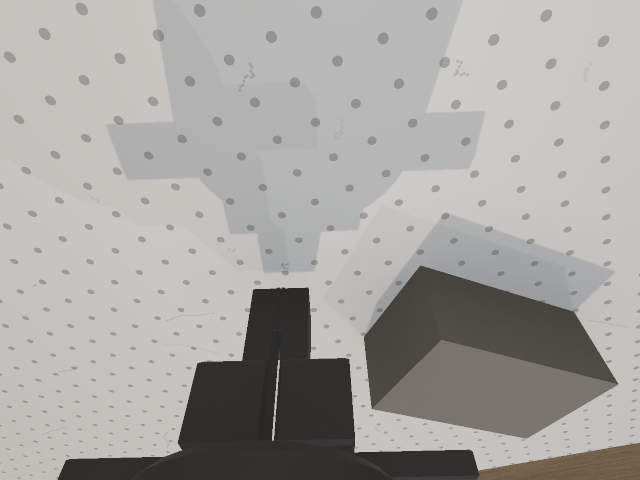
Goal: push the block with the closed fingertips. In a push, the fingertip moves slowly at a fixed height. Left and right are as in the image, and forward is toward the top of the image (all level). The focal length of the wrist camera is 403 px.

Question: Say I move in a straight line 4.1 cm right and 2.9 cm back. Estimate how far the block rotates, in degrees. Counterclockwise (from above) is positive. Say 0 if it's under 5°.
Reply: 14
